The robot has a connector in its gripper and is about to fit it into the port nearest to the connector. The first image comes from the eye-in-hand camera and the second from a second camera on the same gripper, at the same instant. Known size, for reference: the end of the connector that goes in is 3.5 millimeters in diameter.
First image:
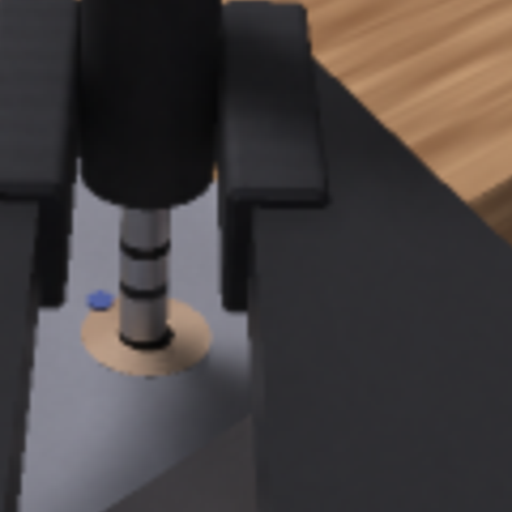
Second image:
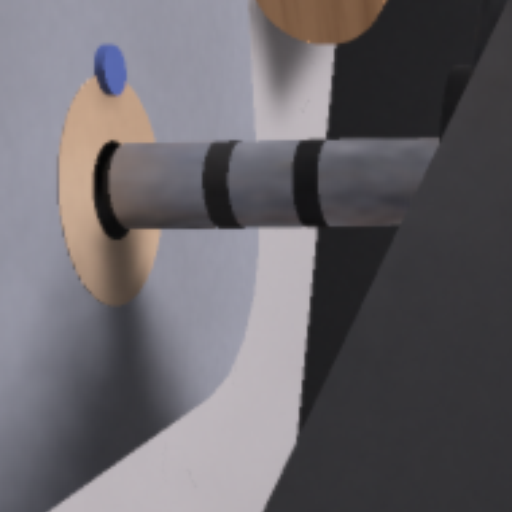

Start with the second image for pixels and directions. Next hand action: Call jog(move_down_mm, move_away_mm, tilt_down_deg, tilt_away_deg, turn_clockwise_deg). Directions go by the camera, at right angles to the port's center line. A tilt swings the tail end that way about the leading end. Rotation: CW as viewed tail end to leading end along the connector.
jog(0.2, 0.2, 0, 2, 0)
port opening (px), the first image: (146, 334)
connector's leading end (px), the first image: (142, 332)
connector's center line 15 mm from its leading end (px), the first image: (147, 159)
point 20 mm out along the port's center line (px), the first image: (160, 97)
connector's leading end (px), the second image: (116, 186)
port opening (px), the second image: (114, 190)
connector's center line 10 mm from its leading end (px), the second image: (362, 182)
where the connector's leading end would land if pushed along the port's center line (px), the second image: (112, 186)
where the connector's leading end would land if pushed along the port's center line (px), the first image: (142, 334)
